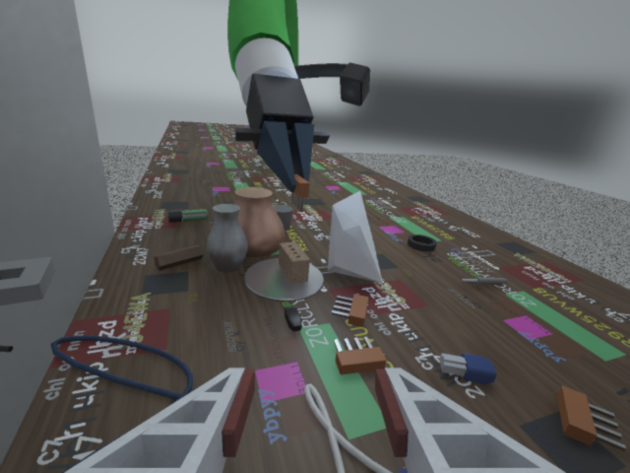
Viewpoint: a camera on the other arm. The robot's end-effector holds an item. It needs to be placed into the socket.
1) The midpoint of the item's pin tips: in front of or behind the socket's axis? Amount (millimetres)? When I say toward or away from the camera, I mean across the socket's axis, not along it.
Hard to tell from this view: somewhere between 6.0 mm in front and 4.0 mm behind. I'd look again from closer, or from another side.
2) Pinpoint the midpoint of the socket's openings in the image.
(294, 251)
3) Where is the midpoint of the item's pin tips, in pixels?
(296, 207)
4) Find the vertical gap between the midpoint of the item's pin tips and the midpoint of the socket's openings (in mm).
46.3 mm
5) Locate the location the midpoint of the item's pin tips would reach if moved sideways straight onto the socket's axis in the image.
(296, 207)
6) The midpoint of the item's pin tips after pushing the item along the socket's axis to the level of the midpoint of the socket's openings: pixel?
(293, 251)
